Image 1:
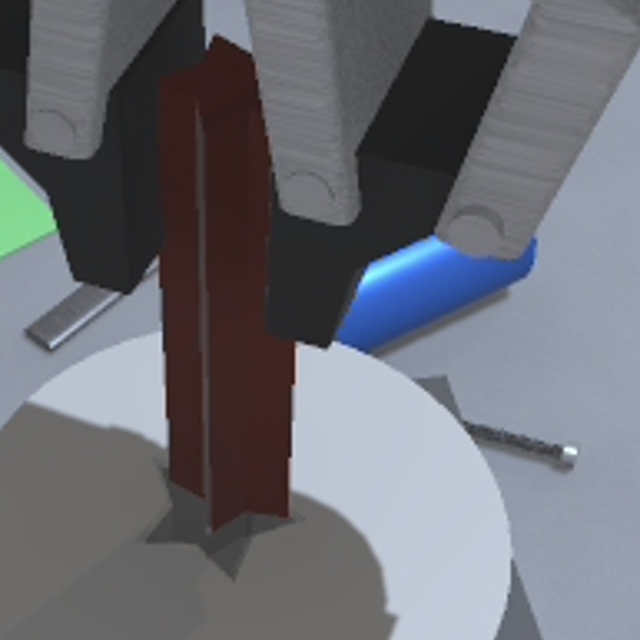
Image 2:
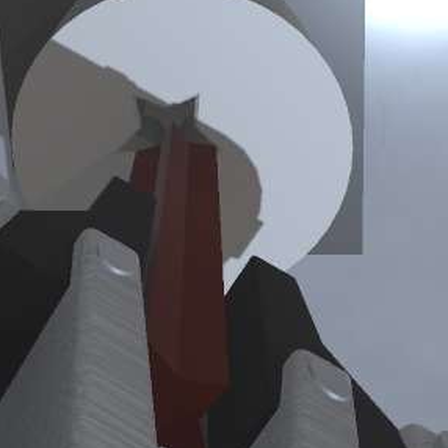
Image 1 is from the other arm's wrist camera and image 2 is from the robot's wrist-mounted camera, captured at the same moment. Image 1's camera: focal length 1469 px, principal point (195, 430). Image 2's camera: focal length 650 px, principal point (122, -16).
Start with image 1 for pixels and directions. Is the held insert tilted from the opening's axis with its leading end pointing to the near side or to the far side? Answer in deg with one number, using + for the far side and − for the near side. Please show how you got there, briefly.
If it were straight, the held insert would be seen about 37° from end-on
It's seen about 39° from end-on
Its tail end leans 39 - 37 = 2° to the far side, so its leading end points to the near side
Answer: -2

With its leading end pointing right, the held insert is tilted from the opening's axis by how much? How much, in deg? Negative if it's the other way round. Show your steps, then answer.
Leading end at (235, 484)
50 mm back along its center line: (236, 175)
If it were straight, that would be at (250, 189)
The difference has a component of 14.6 px left
At about 9.85 px/mm, that's 14.6 / 9.85 = 1.5 mm
Its tail end leans asin(1.5 / 50) = 2° that way, so its leading end points right
Answer: 2

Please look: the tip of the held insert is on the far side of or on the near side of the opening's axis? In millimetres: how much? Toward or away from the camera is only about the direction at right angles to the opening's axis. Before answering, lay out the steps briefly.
Image 1: leading end at (235, 484), opening at (216, 507)
Image 2: leading end at (177, 161), opening at (167, 136)
Let g be the gap along the axis, d the offset away from image 1's camera, and s the offset to the right in image 1
s ≈ 2.4 mm
In image 1 it looks 3.1 mm out along the axis: 0.58 g + 0.81 d - 0.01 s = 3.1
In image 2 it looks 4.5 mm out along the axis: 0.43 g - 0.9 d + 0.09 s = 4.5
Solving: g = 7.2 mm, d = -1.3 mm
Answer: near side, 1.3 mm
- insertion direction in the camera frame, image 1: [-0.01, 0.62, 0.78]
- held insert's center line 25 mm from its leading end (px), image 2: (171, 227)
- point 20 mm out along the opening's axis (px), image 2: (164, 186)
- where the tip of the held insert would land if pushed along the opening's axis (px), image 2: (177, 144)
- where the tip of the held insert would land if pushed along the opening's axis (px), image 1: (234, 516)

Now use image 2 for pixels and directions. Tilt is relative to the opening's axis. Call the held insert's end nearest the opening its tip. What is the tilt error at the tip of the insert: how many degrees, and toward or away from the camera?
3° away from the camera

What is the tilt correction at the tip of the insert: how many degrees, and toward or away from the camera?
3° toward the camera

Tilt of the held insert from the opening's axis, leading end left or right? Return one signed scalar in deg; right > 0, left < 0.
1
